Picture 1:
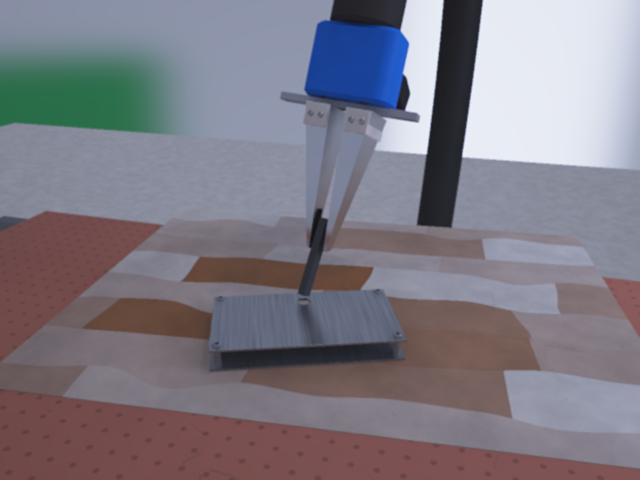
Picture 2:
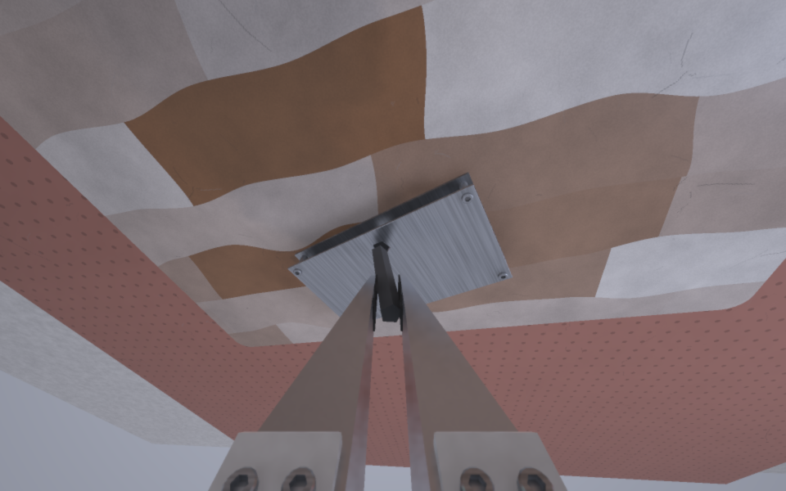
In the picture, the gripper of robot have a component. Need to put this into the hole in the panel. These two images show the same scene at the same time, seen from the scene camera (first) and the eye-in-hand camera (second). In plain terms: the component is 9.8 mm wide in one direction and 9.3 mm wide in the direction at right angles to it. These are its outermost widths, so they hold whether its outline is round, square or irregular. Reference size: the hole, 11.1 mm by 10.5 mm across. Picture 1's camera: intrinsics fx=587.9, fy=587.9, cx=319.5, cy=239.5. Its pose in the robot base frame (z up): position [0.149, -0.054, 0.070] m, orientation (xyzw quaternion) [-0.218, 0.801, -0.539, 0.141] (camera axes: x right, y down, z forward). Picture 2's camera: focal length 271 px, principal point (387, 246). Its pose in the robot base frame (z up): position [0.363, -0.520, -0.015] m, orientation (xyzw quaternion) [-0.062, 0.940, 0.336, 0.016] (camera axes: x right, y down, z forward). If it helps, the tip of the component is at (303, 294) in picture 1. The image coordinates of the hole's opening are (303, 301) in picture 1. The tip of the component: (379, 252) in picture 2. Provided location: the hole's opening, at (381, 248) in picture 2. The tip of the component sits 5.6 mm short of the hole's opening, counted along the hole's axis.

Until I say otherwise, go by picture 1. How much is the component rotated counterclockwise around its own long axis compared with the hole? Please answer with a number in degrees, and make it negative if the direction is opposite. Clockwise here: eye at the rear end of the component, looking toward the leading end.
-4
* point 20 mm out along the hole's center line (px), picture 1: (303, 278)
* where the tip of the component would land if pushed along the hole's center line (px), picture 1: (303, 300)
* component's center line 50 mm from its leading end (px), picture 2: (387, 297)
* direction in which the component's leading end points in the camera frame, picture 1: [-0.28, 0.94, 0.20]

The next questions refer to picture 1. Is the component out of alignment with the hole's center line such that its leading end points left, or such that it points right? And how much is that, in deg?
left, 16 degrees

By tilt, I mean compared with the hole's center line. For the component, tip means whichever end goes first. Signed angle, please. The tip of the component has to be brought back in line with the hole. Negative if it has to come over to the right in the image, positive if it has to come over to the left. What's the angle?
-16°
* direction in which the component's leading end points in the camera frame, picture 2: [-0.11, -0.40, 0.91]
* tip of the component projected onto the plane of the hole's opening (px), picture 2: (379, 247)

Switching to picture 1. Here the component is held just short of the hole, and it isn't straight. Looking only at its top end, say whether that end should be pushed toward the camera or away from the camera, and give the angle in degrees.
Toward the camera, 10°

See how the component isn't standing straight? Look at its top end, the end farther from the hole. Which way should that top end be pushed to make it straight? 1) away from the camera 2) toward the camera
2
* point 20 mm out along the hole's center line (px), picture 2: (378, 269)

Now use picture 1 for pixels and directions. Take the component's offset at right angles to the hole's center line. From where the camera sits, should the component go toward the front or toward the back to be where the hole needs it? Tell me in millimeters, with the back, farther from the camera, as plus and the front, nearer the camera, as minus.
-1 mm

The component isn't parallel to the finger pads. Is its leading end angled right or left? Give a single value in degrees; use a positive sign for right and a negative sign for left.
-6

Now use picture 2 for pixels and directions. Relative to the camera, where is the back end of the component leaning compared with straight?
Toward the camera

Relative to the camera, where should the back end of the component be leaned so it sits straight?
Away from the camera
